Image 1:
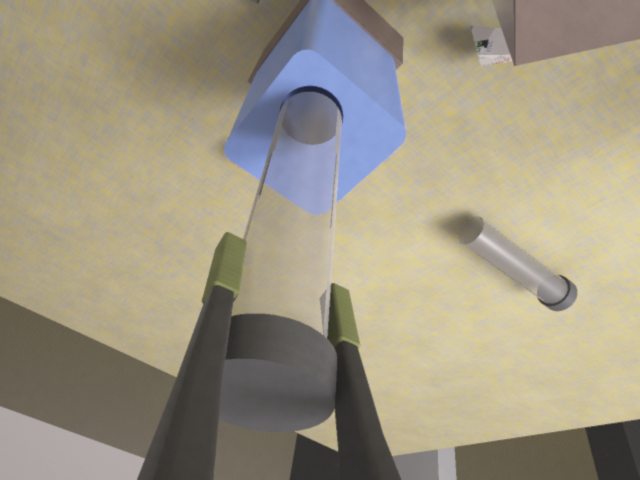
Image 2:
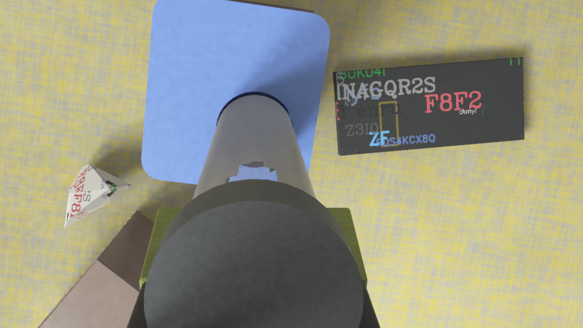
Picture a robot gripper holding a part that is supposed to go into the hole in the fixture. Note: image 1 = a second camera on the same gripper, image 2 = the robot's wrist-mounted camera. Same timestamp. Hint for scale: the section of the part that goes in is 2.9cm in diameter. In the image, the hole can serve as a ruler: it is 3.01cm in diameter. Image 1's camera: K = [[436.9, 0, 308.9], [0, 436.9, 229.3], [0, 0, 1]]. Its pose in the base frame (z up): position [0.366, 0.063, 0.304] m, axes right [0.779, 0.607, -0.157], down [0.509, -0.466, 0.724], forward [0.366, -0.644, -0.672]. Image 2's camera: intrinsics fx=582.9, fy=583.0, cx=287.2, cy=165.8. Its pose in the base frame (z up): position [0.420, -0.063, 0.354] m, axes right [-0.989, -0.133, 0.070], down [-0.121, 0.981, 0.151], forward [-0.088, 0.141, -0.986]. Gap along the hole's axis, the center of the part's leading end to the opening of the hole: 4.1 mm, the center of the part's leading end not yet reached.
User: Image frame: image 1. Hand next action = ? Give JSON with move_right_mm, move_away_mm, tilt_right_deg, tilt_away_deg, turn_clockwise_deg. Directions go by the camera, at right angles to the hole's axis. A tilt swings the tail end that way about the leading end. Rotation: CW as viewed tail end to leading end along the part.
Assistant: {"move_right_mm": 0.0, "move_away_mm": 0.0, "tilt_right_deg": 0, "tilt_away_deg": -1, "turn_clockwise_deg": 0}
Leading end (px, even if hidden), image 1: (310, 120)
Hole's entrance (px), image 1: (311, 116)
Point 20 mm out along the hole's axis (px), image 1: (307, 138)
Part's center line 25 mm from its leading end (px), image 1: (305, 149)
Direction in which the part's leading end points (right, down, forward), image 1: [0.09, -0.67, 0.74]
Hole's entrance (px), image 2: (254, 130)
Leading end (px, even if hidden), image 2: (254, 132)
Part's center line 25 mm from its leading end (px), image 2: (254, 147)
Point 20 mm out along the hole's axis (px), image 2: (254, 142)
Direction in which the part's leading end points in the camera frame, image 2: [-0.05, -0.26, 0.96]
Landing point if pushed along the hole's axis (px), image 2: (254, 130)
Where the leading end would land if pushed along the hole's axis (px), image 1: (311, 116)

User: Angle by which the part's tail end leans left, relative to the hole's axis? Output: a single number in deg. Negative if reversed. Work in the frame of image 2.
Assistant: -0.1
